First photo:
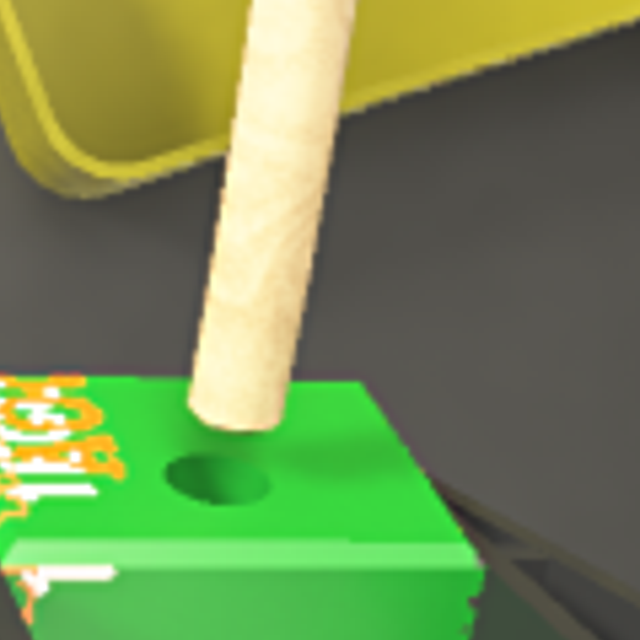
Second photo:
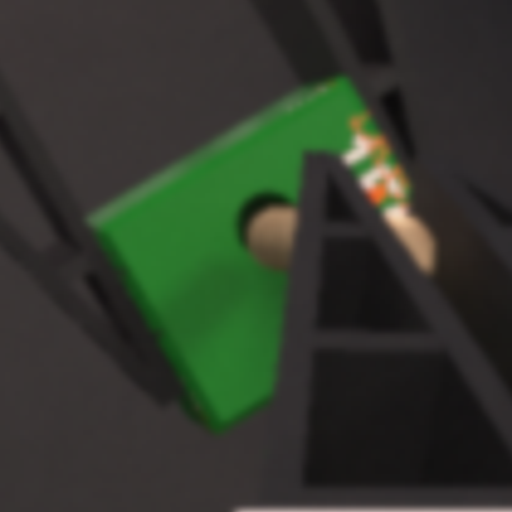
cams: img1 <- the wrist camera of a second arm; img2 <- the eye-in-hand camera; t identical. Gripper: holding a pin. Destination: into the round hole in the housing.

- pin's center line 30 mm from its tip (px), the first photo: (303, 5)
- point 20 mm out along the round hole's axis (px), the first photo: (253, 214)

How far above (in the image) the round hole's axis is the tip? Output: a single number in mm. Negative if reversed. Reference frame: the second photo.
-1.5

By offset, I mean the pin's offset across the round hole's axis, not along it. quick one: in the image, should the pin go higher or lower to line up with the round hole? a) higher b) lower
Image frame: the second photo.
a
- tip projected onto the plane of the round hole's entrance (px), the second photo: (267, 238)

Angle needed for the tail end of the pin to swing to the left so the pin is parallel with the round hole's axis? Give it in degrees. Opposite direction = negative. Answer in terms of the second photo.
-2
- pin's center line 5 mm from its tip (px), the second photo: (285, 240)
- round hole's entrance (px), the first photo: (217, 479)
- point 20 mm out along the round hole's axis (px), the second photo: (312, 227)
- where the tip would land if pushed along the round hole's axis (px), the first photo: (225, 471)
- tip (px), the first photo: (233, 416)
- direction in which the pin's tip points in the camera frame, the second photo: [-0.01, -0.07, 1.00]
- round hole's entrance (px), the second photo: (268, 225)
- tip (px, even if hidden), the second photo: (276, 239)

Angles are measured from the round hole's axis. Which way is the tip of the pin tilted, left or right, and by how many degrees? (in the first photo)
Left, 2 degrees

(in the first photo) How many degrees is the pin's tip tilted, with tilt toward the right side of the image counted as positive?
-2°

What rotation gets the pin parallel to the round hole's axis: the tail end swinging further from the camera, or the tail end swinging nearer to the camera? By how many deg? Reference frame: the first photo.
0°

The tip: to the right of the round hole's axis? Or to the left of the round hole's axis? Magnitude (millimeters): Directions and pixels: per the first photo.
right, 0.5 mm

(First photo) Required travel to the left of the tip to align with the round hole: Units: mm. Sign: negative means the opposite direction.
0.5
